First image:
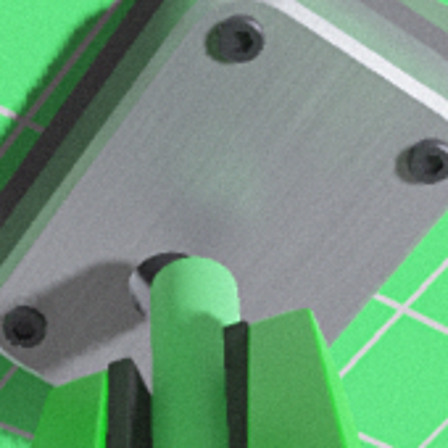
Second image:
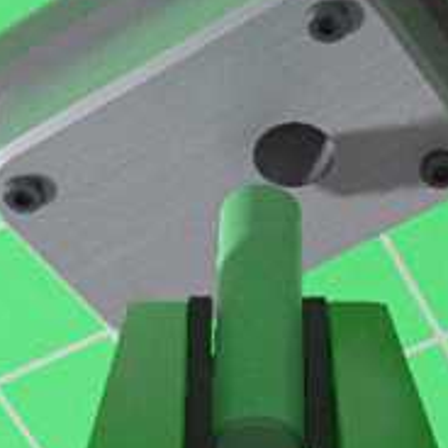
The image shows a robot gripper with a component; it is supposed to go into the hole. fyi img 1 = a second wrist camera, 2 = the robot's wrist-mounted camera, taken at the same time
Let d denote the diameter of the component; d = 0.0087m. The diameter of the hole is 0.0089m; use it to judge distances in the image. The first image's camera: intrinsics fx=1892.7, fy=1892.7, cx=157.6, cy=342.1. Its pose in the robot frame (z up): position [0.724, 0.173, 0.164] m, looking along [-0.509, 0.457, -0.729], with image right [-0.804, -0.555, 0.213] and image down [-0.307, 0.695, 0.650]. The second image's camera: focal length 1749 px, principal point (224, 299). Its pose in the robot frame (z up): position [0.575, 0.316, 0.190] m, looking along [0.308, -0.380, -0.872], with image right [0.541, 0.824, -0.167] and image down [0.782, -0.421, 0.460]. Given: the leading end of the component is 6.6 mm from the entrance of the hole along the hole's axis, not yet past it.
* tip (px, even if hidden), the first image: (193, 290)
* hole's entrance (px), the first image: (171, 289)
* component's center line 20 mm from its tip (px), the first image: (199, 410)
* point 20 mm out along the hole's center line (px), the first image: (166, 397)
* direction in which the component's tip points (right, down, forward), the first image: [-0.01, -0.56, 0.83]
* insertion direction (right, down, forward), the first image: [0.03, -0.53, 0.85]
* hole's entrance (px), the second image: (293, 155)
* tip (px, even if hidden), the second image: (261, 213)
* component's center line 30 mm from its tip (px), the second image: (257, 405)
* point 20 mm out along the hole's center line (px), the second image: (299, 278)
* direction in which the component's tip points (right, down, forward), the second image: [0.03, -0.63, 0.78]
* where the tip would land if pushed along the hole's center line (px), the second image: (260, 174)
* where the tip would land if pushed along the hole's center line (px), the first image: (194, 258)

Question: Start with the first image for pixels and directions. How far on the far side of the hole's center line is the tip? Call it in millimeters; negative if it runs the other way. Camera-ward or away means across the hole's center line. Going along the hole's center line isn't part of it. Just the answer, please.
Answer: -3.9

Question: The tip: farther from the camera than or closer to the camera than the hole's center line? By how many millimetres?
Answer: closer, 3.9 mm

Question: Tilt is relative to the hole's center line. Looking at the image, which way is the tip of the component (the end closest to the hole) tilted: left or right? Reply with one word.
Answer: left

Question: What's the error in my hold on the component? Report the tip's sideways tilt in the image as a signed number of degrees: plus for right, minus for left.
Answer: -2.6°

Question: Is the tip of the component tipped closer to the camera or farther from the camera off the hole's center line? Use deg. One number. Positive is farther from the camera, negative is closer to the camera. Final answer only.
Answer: -2.1

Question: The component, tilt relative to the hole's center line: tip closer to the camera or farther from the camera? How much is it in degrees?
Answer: closer, 2.1°

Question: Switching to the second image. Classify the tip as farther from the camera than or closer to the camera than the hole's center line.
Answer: farther

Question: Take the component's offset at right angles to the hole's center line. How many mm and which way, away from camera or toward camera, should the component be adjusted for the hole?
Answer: 2.5 mm toward the camera.

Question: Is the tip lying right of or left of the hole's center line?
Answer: left

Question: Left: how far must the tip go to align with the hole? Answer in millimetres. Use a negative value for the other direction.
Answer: -3.7

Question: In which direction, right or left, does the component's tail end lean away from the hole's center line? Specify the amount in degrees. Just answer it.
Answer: left, 1.4°
